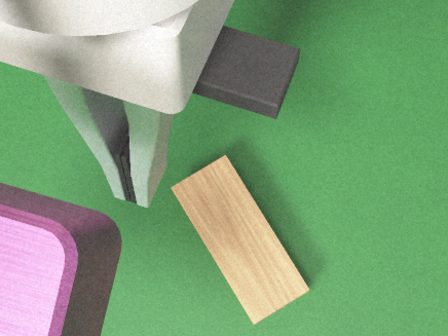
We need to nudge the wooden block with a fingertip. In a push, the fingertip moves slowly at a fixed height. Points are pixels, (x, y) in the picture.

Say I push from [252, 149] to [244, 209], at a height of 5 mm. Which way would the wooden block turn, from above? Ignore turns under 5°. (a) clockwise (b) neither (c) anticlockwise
c
